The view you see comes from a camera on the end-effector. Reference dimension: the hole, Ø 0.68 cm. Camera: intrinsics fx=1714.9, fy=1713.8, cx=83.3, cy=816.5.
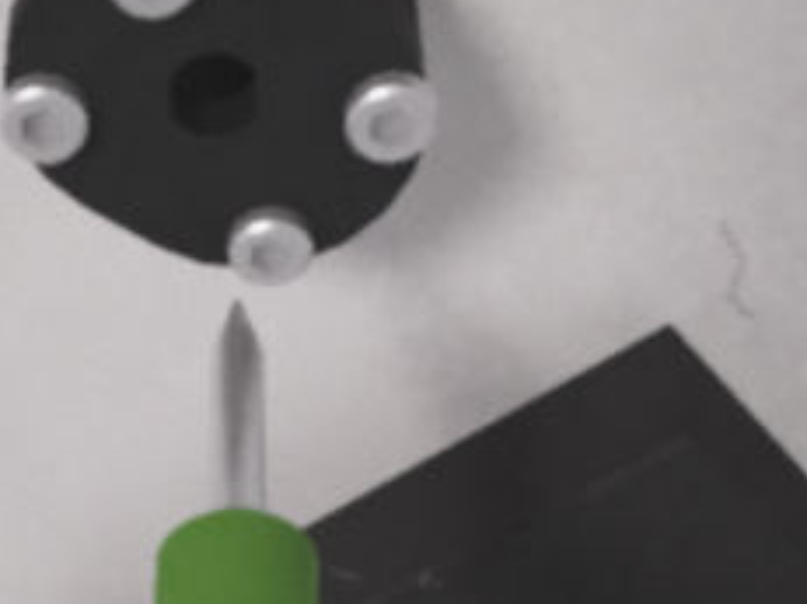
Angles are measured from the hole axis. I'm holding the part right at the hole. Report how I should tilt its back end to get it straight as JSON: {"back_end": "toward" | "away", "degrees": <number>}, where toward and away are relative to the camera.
{"back_end": "away", "degrees": 2}
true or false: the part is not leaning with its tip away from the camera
false
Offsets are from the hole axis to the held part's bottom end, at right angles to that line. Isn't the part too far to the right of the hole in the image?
Yes
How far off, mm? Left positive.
-2 mm
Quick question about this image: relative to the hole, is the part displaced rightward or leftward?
It's displaced rightward.
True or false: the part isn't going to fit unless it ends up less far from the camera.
True
